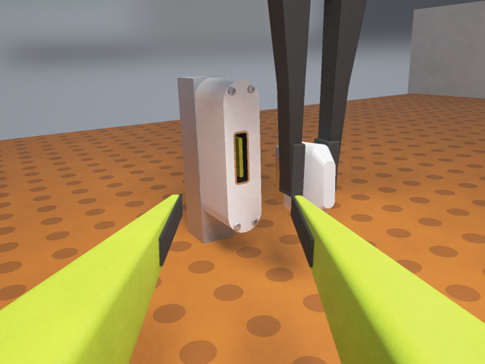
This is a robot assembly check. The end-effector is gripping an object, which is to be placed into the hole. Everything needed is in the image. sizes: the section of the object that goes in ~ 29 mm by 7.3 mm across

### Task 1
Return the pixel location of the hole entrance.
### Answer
(241, 158)
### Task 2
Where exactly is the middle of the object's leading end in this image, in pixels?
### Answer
(280, 172)
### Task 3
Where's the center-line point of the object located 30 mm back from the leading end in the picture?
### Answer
(320, 182)
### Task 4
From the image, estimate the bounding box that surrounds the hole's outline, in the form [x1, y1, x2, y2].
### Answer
[234, 132, 248, 183]
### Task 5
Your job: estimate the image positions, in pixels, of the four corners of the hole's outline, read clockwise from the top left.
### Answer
(234, 134), (246, 132), (248, 181), (236, 183)
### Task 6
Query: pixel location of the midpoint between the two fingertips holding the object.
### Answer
(307, 191)
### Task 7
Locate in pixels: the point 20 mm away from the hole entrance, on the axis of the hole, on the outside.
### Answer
(260, 165)
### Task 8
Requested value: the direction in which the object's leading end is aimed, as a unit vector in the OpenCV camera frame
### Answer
[-0.52, -0.15, 0.84]
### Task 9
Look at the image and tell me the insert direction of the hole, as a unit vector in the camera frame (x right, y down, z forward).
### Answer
[-0.51, -0.22, 0.83]
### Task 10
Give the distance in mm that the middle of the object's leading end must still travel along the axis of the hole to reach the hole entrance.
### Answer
34.4 mm
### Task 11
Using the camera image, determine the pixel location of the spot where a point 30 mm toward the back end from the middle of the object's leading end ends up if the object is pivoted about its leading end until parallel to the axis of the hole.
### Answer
(319, 187)
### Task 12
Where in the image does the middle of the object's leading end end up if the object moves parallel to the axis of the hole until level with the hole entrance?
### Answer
(246, 160)
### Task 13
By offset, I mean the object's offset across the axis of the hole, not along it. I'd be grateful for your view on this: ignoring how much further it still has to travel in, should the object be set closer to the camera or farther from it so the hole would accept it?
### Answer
closer
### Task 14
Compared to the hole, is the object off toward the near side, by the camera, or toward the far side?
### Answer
Toward the far side, 3.5 mm.
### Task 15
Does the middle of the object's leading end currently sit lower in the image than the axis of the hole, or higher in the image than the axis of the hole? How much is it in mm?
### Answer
lower, 0.1 mm
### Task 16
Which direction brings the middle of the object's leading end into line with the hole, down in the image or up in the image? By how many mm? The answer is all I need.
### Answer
up, 0.1 mm
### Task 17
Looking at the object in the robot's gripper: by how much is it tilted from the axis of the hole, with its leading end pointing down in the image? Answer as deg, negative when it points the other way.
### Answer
+4
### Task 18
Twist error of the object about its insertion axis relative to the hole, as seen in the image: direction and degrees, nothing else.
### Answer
clockwise 3°
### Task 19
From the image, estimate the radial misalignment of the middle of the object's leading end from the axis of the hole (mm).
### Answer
3.5 mm
